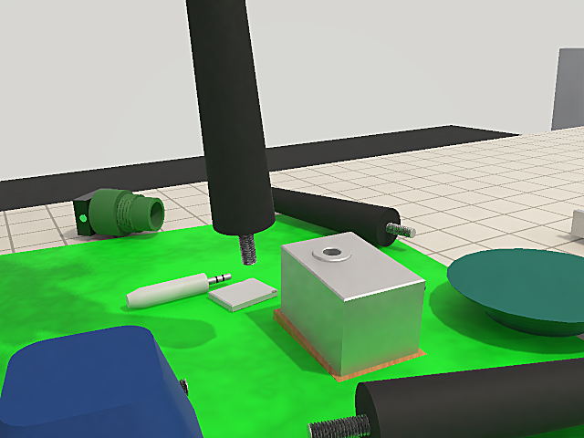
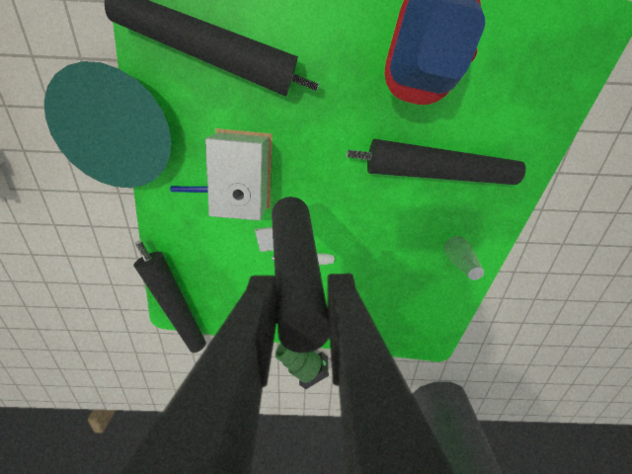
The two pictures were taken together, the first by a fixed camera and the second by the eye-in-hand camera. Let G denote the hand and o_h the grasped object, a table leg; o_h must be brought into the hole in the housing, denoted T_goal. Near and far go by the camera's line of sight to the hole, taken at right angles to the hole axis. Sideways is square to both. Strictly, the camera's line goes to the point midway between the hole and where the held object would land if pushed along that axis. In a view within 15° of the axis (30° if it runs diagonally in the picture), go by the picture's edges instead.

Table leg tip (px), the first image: (249, 262)
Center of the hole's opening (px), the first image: (331, 251)
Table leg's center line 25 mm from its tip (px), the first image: (241, 203)
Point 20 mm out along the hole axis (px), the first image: (333, 205)
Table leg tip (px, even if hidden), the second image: (289, 206)
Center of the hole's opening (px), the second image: (238, 195)
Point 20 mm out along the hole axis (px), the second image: (231, 204)
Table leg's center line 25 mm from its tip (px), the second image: (291, 219)
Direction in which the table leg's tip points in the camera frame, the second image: [-0.11, -0.42, 0.90]
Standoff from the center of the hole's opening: 0.0004 m
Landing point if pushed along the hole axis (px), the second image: (289, 205)
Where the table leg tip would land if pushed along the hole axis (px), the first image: (249, 263)
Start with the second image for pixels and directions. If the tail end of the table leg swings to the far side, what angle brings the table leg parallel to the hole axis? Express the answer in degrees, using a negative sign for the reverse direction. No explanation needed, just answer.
+3
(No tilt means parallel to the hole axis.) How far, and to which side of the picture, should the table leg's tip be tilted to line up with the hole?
5° to the right
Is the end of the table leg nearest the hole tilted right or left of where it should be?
left
